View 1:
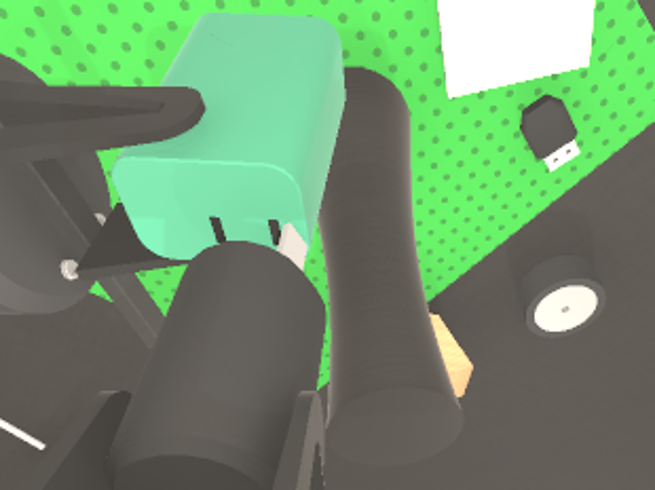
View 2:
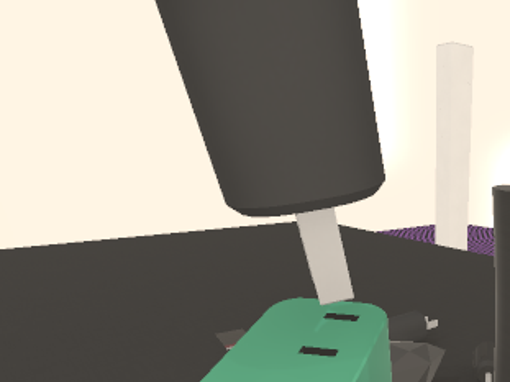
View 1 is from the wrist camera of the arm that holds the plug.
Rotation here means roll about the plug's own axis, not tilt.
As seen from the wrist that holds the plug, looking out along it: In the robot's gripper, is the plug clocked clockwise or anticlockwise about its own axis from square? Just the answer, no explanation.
Anticlockwise
